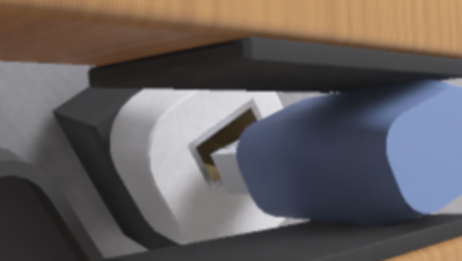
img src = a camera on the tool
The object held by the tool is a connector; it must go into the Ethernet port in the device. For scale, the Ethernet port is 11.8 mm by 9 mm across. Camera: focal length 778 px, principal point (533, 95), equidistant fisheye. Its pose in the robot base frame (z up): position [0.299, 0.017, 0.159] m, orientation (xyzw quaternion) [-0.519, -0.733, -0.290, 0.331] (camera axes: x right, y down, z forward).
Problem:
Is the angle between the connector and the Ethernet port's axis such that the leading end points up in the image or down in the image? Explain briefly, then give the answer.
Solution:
Leading end at (249, 158)
30 mm back along its center line: (351, 153)
If it were straight, that would be at (370, 191)
The difference has a component of 31.8 px up in the image
At about 7.9 px/mm, that's 31.8 / 7.9 = 4.0 mm
Its back end leans asin(4.0 / 30) = 8° that way, so its leading end points down in the image
So: down

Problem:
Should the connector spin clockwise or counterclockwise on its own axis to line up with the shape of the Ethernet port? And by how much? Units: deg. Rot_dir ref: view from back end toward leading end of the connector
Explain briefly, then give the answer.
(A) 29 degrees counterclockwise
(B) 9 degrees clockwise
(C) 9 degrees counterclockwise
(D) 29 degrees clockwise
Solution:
Across its leading end, its midline runs from (238, 132) to (259, 183)
Matched to the Ethernet port, that would run from (234, 134) to (263, 181)
So it's rolled about 9° clockwise
So: C

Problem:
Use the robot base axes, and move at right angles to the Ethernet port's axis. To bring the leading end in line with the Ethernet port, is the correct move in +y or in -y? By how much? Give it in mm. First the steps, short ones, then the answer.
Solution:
Move down in the image ≈ -1.4 mm, along [1.00, 0.03, 0.00]
Move away from the camera ≈ -1.6 mm, along [-0.03, 1.00, 0.00]
y: -1.4 × 0.03 + -1.6 × 1.0 = -1.6 mm
So: -y, 1.6 mm

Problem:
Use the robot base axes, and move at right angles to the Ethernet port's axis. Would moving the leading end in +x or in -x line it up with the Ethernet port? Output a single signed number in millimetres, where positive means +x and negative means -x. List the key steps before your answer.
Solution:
Move down in the image ≈ -1.4 mm, along [1.00, 0.03, 0.00]
Move away from the camera ≈ -1.6 mm, along [-0.03, 1.00, 0.00]
x: -1.4 × 1.0 + -1.6 × -0.03 = -1.4 mm
So: -1.4

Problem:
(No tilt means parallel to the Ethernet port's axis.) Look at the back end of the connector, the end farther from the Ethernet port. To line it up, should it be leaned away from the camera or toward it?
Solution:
Away

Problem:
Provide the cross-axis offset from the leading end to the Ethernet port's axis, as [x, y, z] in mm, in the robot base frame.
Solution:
[-1.4, -1.7, 0.0]

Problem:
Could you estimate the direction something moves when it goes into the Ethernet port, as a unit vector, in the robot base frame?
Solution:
[0.00, 0.00, -1.00]

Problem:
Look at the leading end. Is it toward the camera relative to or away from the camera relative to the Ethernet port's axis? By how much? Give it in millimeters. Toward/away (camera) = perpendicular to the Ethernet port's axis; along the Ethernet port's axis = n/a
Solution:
away, 1.6 mm

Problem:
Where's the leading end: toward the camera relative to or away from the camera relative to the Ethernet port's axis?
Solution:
away

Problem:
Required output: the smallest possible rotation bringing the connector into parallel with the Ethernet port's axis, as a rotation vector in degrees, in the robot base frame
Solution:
[-8, 7, 0]
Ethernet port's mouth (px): (232, 144)
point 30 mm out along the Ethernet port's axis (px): (347, 174)
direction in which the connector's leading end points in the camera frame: [-0.72, 0.09, 0.69]
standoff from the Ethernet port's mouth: 3.3 mm
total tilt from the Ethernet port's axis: 11 degrees
